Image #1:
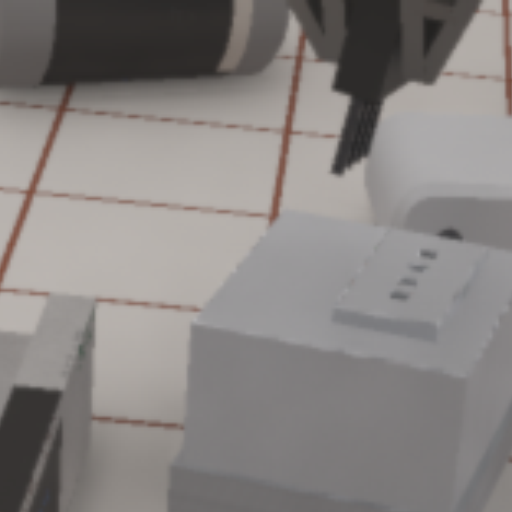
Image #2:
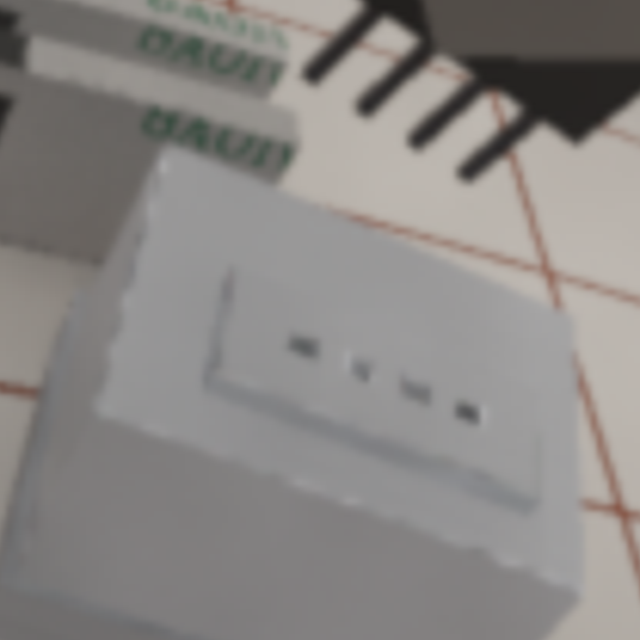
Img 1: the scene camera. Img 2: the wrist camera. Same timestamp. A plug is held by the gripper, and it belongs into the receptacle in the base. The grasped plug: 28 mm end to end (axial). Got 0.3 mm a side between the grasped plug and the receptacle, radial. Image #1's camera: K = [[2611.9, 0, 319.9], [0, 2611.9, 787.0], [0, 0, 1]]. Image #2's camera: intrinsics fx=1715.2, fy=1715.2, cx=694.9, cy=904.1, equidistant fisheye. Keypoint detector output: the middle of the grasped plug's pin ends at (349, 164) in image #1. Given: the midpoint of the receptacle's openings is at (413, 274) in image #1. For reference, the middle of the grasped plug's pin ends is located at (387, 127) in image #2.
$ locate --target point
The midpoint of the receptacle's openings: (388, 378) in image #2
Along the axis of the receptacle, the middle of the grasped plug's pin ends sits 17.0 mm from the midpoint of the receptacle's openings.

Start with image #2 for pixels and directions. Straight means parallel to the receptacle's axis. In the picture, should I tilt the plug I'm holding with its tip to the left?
No
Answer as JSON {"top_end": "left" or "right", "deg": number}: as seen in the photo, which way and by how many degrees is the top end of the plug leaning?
{"top_end": "right", "deg": 12}
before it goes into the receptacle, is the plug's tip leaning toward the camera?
no
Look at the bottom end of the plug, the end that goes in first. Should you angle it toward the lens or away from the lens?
toward
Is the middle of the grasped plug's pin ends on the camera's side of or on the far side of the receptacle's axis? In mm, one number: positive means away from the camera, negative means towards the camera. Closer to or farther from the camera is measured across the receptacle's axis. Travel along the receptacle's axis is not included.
+5.0
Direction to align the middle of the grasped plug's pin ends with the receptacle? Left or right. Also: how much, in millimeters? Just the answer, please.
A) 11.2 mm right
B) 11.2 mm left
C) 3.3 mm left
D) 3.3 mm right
A
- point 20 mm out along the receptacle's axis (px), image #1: (429, 128)
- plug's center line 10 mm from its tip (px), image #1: (371, 87)
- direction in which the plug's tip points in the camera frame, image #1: [-0.27, 0.87, 0.42]
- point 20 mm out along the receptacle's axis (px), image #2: (512, 202)
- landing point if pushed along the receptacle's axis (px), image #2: (292, 278)
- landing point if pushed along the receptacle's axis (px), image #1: (337, 288)
